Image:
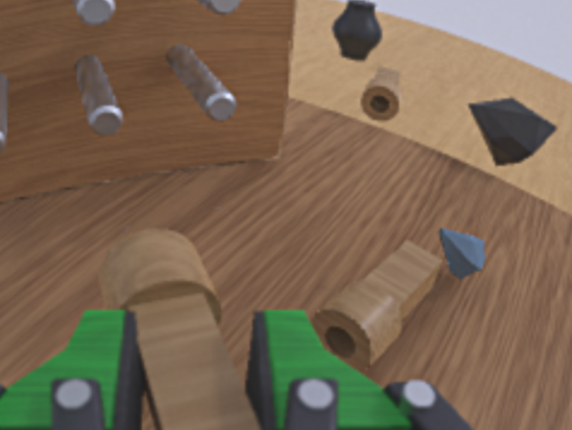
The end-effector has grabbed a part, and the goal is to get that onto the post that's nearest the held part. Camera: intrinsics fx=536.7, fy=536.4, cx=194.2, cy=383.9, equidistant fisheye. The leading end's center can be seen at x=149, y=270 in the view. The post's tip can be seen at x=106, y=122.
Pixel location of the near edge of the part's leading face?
x=136, y=231

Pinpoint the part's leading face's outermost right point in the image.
x=197, y=254

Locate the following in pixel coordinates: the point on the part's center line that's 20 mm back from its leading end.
x=172, y=338

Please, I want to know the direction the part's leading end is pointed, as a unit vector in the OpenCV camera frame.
[-0.26, -0.75, 0.60]

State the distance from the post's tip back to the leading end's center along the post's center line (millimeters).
55.5

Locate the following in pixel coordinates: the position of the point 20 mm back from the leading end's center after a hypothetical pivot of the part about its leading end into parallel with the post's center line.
x=172, y=341

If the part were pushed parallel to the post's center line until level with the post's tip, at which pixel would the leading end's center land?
x=109, y=148

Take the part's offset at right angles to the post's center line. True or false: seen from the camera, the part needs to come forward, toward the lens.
True

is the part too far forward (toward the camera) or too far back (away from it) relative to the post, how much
too far back, 8.0 mm

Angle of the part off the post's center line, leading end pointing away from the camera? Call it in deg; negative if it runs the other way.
2
